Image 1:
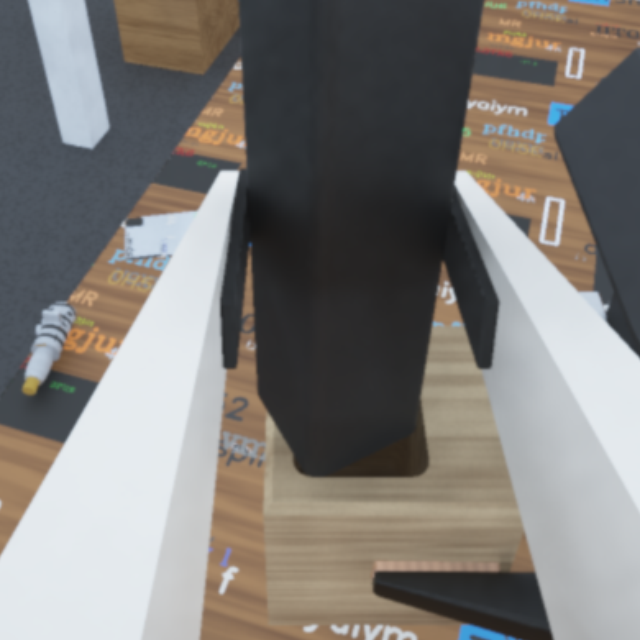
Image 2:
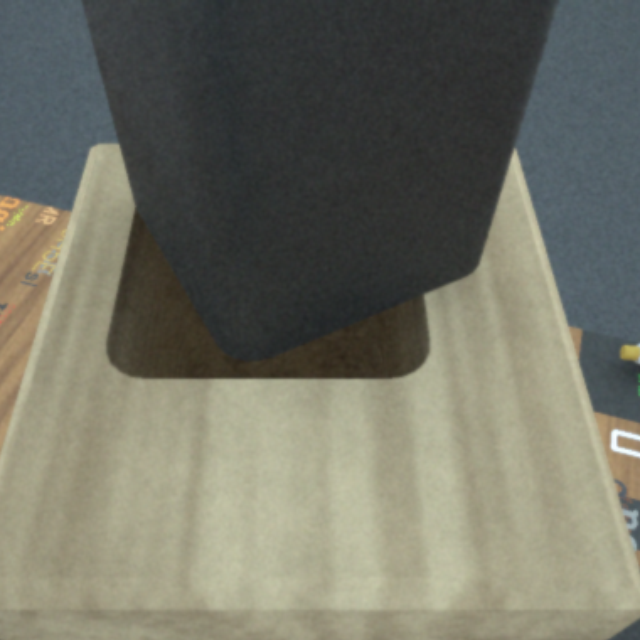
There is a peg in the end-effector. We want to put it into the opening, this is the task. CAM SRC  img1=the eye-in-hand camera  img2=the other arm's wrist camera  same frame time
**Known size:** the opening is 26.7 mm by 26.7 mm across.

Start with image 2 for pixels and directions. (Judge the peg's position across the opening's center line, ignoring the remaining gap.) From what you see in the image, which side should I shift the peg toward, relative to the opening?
The left
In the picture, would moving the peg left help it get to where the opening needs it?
Yes
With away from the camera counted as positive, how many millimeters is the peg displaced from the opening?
4.5 mm
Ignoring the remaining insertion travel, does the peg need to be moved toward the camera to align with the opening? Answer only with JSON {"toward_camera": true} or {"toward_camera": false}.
{"toward_camera": true}
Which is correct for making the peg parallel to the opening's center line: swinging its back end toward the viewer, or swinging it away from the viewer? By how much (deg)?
0 deg
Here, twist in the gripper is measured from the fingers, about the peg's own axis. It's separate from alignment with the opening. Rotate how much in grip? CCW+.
-28°
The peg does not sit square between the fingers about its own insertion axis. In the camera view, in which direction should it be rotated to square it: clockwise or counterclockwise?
Clockwise
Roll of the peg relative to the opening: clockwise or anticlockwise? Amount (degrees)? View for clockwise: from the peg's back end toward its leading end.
28 deg anticlockwise
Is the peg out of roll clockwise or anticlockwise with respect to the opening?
Anticlockwise
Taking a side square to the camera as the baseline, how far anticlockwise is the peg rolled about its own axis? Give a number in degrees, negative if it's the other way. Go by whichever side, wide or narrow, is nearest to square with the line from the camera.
28
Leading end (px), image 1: [335, 406]
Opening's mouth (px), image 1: [358, 418]
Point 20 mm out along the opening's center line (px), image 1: [363, 355]
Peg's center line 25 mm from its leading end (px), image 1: [339, 327]
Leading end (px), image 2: [301, 224]
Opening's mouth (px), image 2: [271, 259]
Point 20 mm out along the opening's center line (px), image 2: [259, 32]
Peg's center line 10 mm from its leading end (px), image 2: [300, 127]
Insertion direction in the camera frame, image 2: [0.00, 0.56, 0.83]
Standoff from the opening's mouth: 0.1 mm
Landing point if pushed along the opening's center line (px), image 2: [301, 225]
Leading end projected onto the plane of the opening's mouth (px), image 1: [335, 407]
